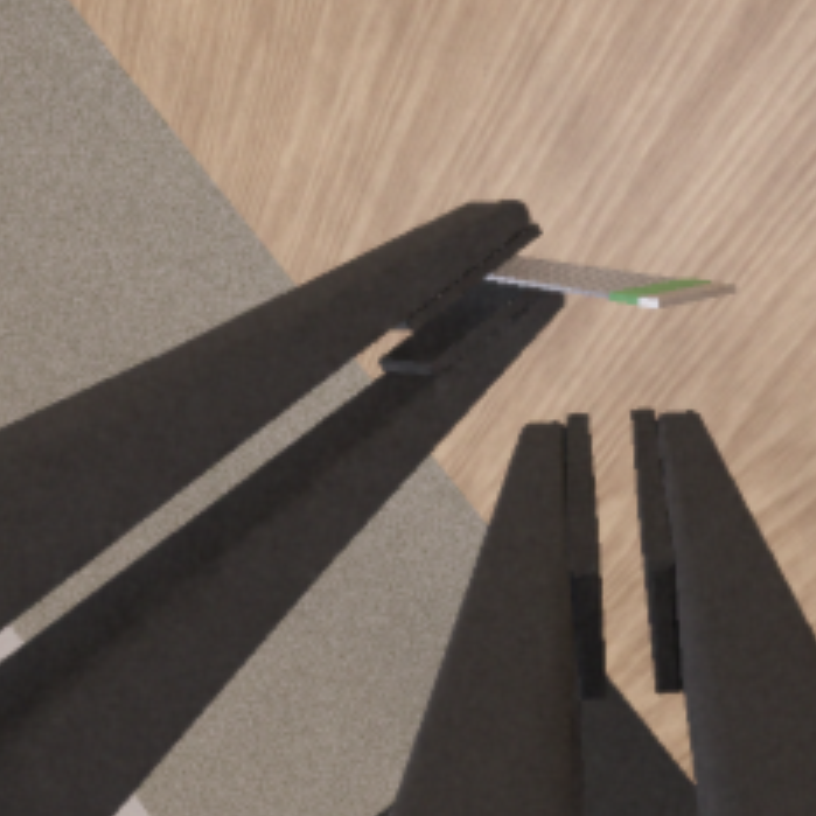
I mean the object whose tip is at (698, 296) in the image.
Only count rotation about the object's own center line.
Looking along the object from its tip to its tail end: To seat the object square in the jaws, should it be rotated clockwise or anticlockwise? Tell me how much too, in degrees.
Anticlockwise, 23 degrees

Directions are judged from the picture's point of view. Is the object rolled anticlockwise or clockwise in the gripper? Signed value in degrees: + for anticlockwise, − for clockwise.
-23

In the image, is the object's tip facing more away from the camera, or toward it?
Toward

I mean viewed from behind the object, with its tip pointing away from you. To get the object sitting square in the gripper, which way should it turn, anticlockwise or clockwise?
Clockwise

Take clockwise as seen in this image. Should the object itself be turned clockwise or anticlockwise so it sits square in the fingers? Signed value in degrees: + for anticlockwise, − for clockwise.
23
